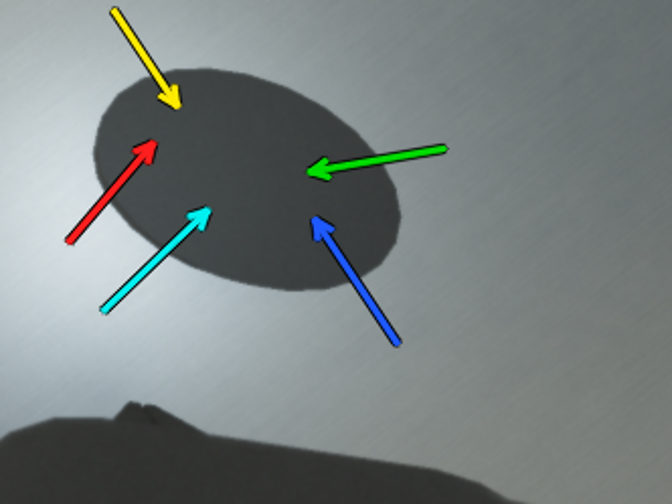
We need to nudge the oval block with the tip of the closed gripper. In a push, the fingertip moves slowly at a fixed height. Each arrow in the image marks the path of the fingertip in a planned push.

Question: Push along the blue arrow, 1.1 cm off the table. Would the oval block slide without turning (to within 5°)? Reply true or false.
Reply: false
